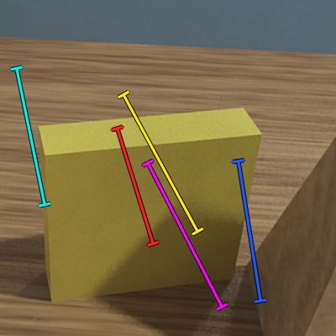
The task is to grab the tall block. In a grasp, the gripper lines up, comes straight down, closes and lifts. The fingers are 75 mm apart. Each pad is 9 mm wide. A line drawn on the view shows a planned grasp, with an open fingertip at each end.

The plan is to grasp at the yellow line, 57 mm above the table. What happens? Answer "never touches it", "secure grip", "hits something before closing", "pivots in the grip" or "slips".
secure grip
